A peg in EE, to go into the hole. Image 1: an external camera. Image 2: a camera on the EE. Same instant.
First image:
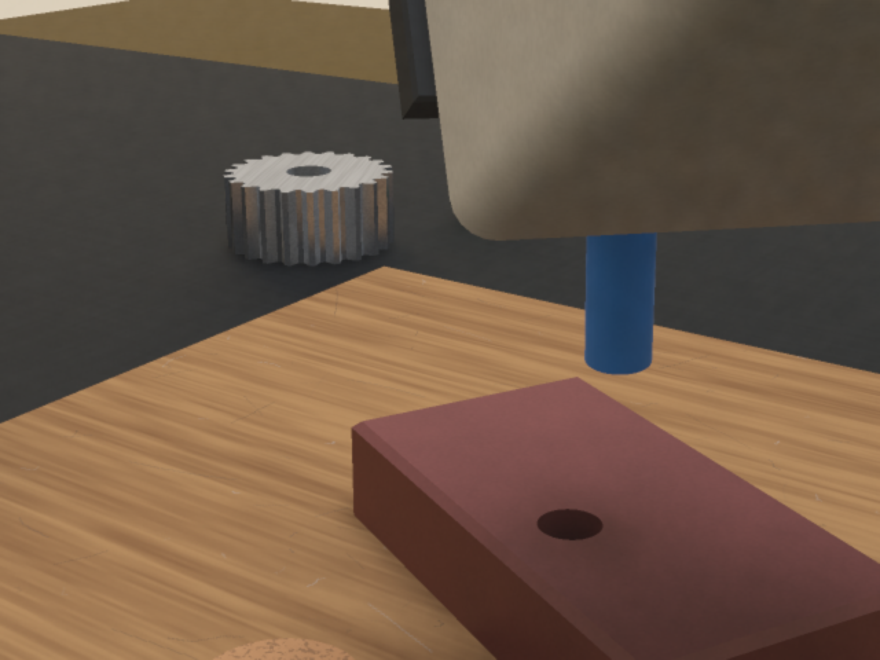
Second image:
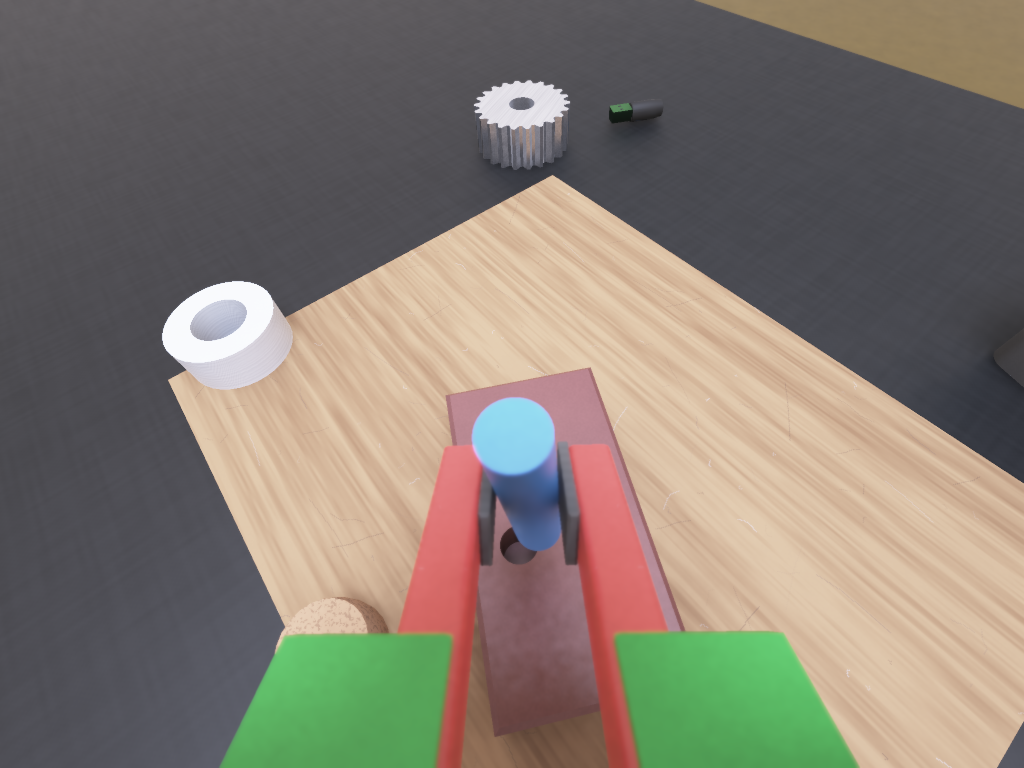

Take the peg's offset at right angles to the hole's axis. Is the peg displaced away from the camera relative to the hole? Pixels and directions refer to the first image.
No

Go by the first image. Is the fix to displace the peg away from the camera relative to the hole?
Yes

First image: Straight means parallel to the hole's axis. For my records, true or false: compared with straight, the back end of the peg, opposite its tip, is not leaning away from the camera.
True

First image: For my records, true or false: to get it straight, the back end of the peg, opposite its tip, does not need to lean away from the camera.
False

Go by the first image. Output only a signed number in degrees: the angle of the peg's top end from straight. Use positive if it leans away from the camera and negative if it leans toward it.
-6.0

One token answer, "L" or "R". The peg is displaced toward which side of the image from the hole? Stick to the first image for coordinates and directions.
R

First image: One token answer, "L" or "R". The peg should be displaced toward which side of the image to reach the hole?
L
